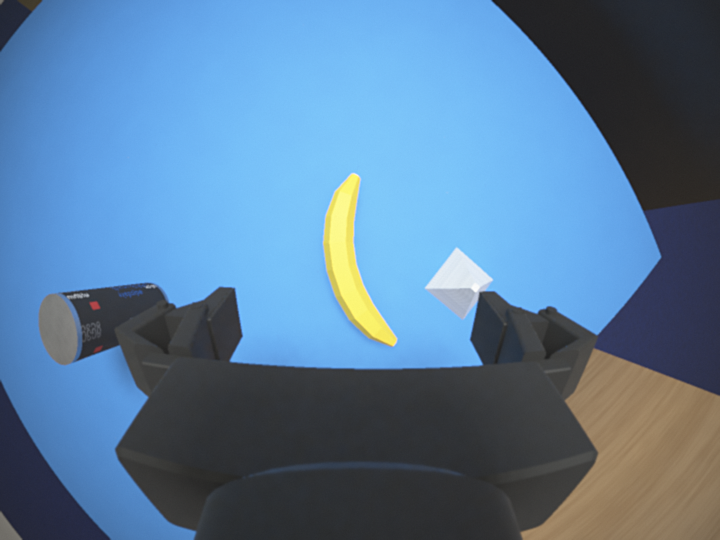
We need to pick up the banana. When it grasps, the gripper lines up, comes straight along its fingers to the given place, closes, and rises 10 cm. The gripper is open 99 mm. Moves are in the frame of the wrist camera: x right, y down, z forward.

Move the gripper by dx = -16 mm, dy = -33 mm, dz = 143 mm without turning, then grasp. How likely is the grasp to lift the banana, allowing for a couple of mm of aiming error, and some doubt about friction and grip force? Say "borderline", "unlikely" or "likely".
borderline

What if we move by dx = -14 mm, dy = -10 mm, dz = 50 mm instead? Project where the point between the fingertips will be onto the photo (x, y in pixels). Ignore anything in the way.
(332, 286)

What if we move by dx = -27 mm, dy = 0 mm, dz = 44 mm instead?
(307, 304)

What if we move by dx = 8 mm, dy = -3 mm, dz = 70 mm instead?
(370, 296)

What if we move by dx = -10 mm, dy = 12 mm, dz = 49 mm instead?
(340, 325)
